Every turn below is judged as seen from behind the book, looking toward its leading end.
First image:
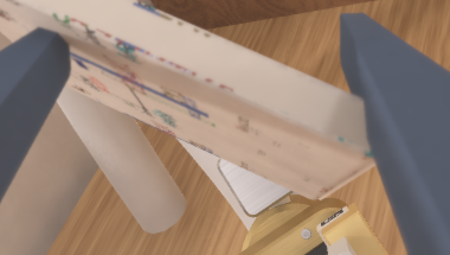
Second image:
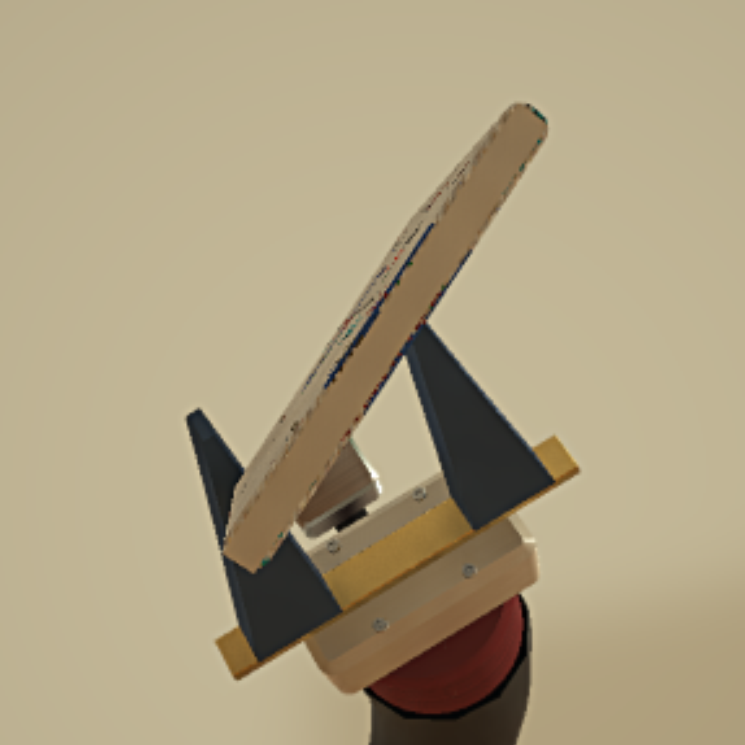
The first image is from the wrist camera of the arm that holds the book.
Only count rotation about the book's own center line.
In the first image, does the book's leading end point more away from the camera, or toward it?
away
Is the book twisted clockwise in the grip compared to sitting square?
yes
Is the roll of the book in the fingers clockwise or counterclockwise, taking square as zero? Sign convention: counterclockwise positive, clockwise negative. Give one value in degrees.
-26
